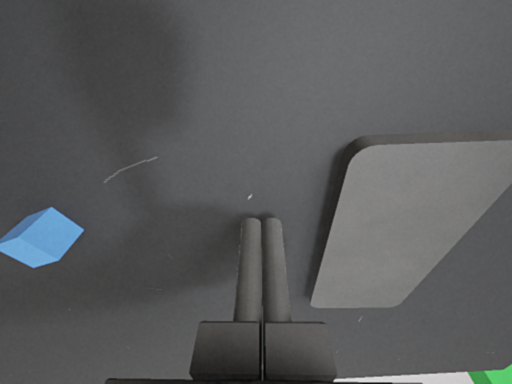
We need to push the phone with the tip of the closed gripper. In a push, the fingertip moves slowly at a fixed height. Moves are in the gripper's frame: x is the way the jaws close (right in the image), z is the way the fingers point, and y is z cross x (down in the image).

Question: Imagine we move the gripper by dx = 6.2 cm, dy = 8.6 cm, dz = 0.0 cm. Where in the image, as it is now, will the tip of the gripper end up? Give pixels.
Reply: [335, 296]

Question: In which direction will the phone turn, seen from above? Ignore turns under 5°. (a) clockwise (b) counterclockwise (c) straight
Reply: b

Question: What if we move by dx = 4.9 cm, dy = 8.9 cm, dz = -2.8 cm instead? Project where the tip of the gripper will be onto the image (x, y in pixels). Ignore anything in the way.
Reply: [328, 336]
